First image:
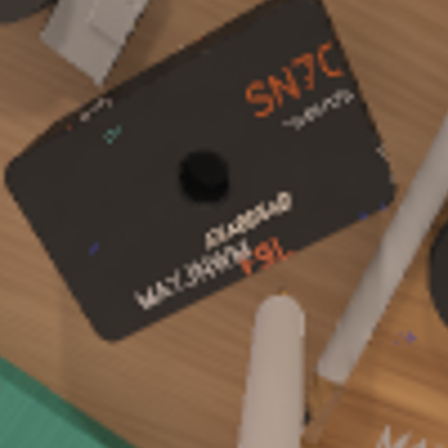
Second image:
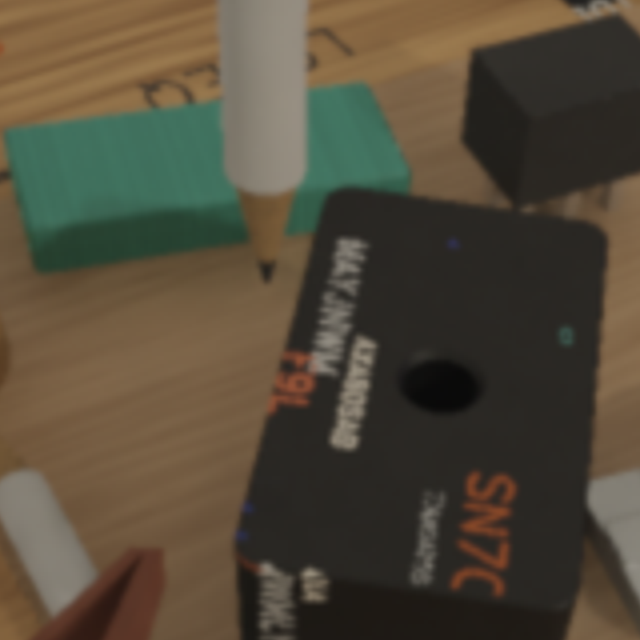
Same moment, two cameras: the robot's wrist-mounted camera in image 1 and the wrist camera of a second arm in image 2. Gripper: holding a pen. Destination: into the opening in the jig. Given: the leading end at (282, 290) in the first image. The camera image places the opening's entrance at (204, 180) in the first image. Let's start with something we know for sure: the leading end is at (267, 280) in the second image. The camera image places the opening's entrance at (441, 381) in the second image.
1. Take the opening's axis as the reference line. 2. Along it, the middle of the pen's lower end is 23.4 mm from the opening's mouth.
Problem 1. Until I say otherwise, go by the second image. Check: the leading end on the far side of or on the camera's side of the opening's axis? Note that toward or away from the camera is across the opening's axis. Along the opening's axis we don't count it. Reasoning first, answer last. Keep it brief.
The second image: leading end at (267, 280), opening at (441, 381)
The first image: leading end at (282, 290), opening at (204, 180)
Let g be the gap along the axis, d the offset away from the second image's camera, and s the offset to the right in the second image
s ≈ -26.4 mm
In the second image it looks 10.9 mm out along the axis: 0.7 g + 0.72 d + 0.06 s = 10.9
In the first image it looks 15.5 mm out along the axis: 0.23 g + 0.81 d - 0.55 s = 15.5
Solving: g = 23.4 mm, d = -5.4 mm
So: Camera's side

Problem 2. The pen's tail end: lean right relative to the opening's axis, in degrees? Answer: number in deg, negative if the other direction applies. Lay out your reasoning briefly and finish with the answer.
Leading end at (267, 280)
30 mm back along its center line: (263, 95)
If it were straight, that would be at (262, 96)
The difference has a component of 1.0 px right
At about 8.2 px/mm, that's 1.0 / 8.2 = 0.1 mm
Its tail end leans asin(0.1 / 30) = 0° that way
So: 0
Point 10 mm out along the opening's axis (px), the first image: (200, 190)
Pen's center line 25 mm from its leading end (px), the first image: (279, 328)
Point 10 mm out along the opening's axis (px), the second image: (446, 334)
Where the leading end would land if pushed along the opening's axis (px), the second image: (269, 396)
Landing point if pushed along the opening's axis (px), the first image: (283, 260)
